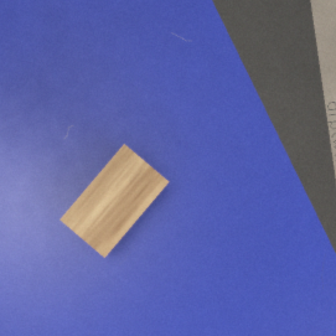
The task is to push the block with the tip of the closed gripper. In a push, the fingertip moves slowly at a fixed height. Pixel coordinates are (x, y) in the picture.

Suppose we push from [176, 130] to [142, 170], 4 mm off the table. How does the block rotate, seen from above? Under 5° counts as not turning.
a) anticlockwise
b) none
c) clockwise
b
